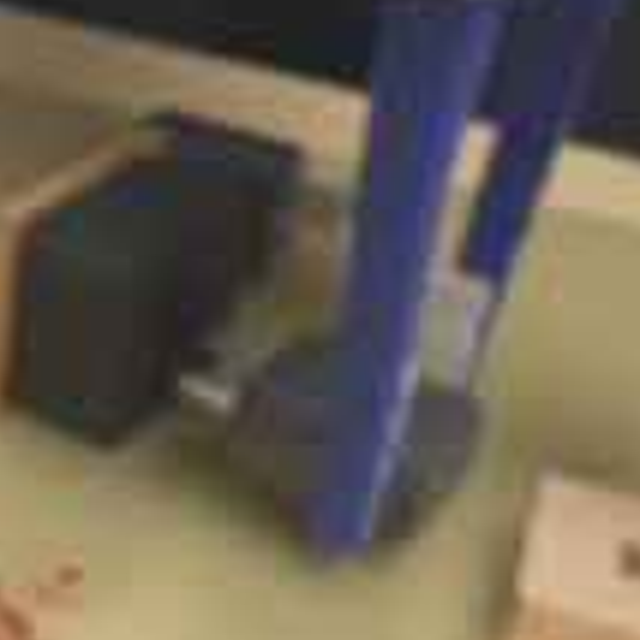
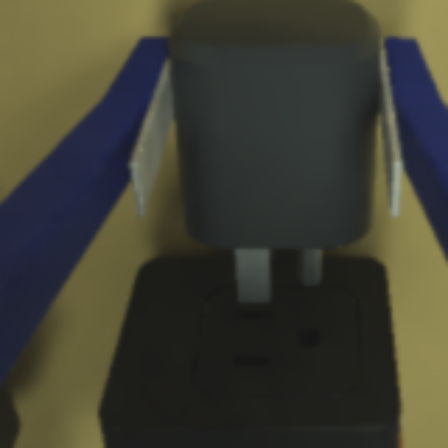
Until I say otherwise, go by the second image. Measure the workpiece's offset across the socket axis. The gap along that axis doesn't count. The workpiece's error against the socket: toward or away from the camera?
Away
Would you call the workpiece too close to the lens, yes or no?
No
